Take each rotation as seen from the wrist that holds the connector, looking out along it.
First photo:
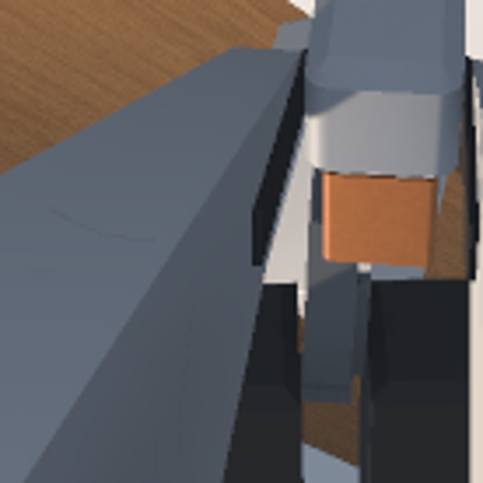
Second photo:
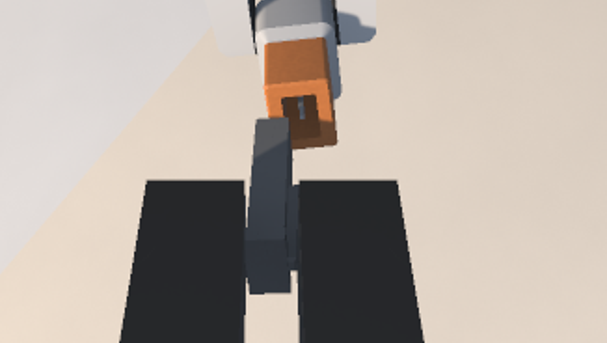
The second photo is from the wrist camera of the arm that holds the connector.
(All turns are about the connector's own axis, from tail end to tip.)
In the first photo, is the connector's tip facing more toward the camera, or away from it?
Toward
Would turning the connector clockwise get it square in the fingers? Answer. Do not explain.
Yes
